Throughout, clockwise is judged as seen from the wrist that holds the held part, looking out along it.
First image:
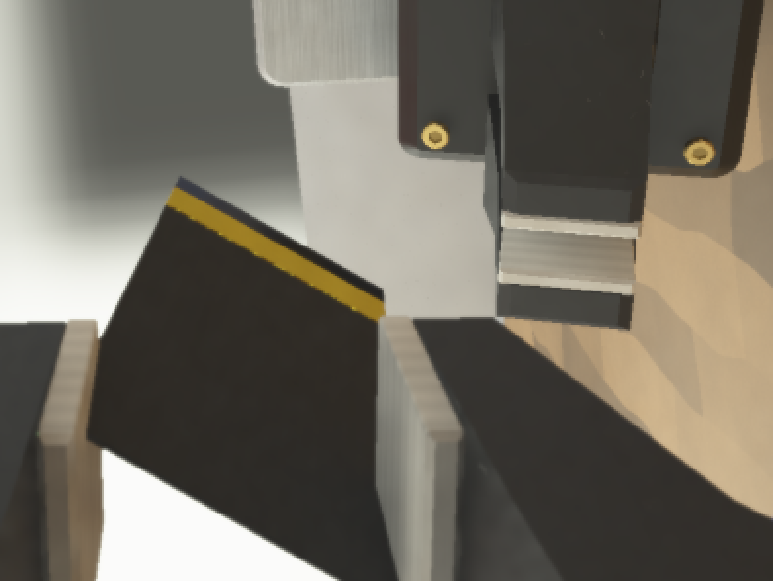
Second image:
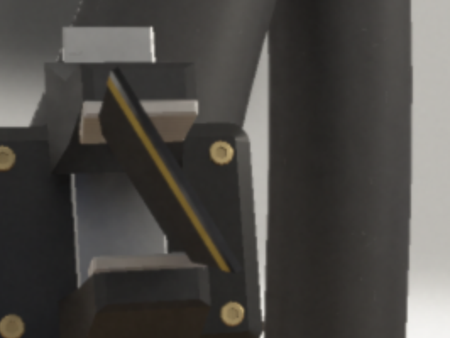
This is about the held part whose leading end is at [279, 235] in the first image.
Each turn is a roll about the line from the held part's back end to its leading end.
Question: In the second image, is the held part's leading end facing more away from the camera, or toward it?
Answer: toward

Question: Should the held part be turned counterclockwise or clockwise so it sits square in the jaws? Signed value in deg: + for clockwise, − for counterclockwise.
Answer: -29.1

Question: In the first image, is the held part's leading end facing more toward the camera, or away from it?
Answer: away
